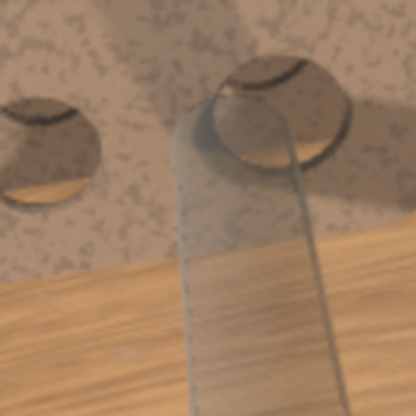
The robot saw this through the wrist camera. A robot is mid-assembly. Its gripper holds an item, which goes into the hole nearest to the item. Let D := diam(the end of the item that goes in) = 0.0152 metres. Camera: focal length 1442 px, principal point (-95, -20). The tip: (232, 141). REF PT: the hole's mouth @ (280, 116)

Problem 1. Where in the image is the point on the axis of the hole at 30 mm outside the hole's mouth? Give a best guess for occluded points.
(323, 246)

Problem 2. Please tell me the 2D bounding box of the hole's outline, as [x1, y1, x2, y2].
[214, 57, 347, 172]

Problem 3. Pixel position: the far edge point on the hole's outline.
(296, 170)

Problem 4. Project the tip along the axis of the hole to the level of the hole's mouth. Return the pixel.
(229, 131)

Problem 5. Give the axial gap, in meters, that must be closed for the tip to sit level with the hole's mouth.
0.003 m

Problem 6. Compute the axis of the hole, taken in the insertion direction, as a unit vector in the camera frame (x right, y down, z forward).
[0.08, -0.39, 0.92]

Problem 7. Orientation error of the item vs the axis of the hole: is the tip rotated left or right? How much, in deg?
Right, 3 degrees

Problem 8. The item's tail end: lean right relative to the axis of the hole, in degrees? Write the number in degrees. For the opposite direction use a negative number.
-3

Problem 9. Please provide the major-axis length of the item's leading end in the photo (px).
108 px

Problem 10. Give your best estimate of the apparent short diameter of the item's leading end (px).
91 px

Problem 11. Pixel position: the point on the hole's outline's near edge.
(265, 60)

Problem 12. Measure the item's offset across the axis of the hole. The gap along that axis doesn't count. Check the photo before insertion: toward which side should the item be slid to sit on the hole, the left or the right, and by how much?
The right, 7 mm
